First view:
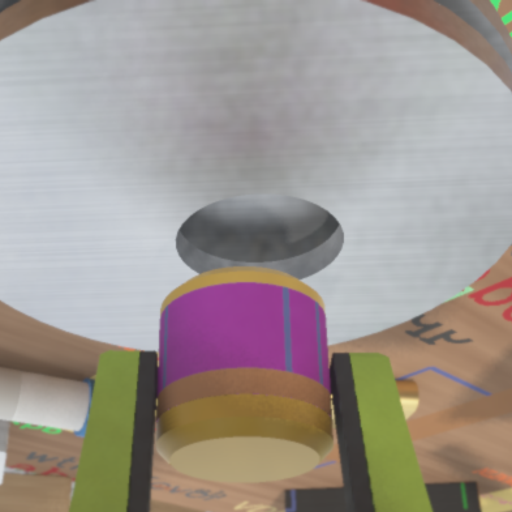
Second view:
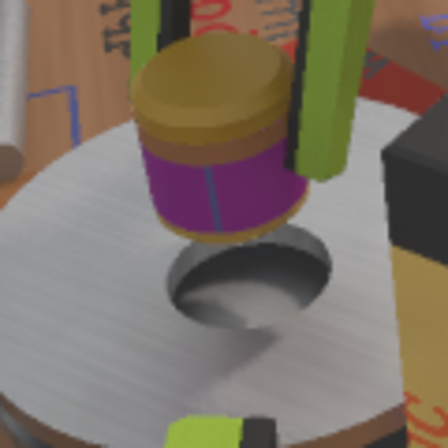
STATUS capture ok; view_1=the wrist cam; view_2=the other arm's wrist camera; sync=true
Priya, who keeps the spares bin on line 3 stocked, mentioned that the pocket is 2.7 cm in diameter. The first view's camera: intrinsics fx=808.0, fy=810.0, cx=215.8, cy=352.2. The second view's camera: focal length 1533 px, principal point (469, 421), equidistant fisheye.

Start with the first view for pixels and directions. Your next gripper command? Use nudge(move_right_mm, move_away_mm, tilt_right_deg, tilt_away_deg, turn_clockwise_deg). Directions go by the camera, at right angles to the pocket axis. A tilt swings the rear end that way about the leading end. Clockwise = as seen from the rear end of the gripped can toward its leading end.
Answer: nudge(2.8, 2.3, 0, 0, 0)
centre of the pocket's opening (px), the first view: (259, 244)
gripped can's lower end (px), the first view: (242, 302)
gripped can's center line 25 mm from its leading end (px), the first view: (244, 460)
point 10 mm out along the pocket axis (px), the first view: (260, 299)
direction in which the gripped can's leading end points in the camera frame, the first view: [0.00, -0.90, 0.43]
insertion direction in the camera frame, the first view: [0.00, -0.90, 0.43]
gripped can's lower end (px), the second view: (233, 202)
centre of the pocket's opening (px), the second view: (248, 272)
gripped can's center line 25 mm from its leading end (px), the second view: (210, 69)
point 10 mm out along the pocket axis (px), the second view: (240, 224)
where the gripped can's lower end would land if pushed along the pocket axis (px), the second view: (243, 259)
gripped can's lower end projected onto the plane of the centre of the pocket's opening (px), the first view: (241, 237)
